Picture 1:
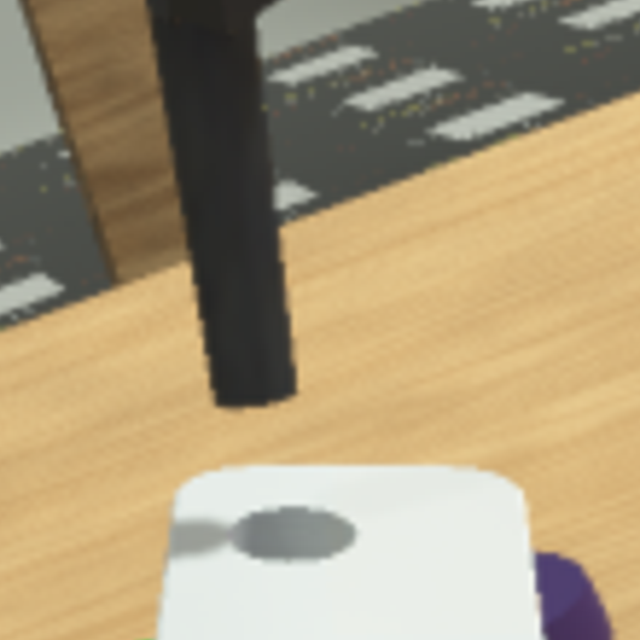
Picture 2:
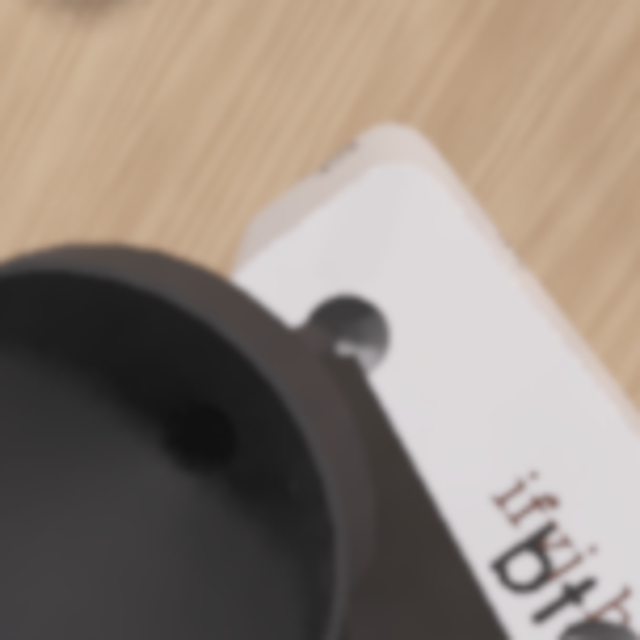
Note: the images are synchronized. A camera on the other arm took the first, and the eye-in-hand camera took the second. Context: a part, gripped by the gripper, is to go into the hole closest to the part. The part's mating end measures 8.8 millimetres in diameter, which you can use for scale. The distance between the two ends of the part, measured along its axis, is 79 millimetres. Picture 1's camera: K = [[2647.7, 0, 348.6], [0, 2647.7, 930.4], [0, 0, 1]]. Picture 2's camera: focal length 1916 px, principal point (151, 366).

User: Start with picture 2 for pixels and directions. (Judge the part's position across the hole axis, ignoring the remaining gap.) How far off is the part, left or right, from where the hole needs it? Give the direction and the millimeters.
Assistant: 4.3 mm left
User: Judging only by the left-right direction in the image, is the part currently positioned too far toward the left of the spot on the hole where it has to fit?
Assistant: Yes
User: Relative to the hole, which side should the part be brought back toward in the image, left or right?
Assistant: Right
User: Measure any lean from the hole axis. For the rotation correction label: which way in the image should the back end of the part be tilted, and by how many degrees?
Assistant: Right, 12°
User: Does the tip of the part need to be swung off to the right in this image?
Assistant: No.
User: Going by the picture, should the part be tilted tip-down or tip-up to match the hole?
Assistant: tip-up
